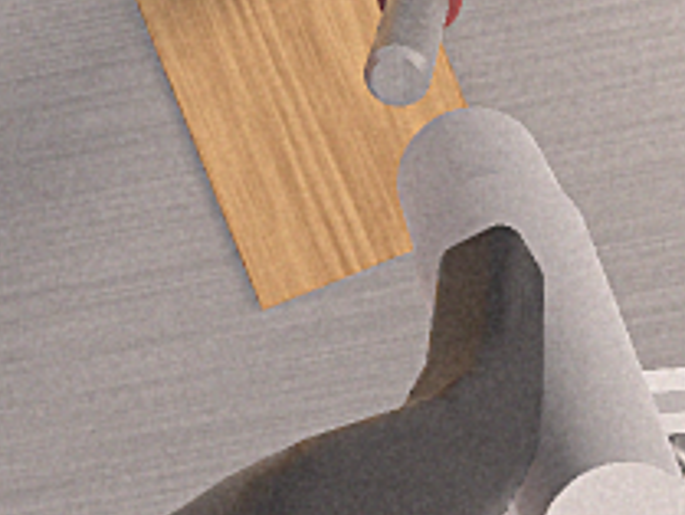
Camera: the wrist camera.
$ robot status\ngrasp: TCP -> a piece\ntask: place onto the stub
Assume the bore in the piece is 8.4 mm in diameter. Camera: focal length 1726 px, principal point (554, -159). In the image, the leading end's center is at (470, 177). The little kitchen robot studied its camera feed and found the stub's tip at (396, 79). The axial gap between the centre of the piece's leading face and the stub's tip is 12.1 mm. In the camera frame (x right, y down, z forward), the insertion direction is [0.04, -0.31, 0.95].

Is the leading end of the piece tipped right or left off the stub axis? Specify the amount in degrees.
11 deg left

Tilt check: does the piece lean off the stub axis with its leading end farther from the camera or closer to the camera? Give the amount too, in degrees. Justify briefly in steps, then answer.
Leading end at (470, 177)
50 mm back along its center line: (560, 395)
If it were straight, that would be at (419, 481)
The difference has a component of 98.5 px closer to the camera
At about 10.49 px/mm, that's 98.5 / 10.49 = 9.4 mm
Its rear end leans asin(9.4 / 50) = 11° that way, so its leading end points farther from the camera
So: 11 deg farther

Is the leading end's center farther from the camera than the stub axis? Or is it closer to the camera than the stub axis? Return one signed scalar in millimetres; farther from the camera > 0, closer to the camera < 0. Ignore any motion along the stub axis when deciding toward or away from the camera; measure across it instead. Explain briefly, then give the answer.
Leading end at (470, 177), stub at (396, 79)
Gap along the axis ≈ 12.1 mm
Pushed straight on, it lands at (478, 125)
Its miss has a component of 27.7 px farther from the camera
Scale that way ≈ 7.87 px/mm
Offset = 27.7 / 7.87 = 3.5 mm
So: 3.5
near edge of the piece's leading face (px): (483, 106)
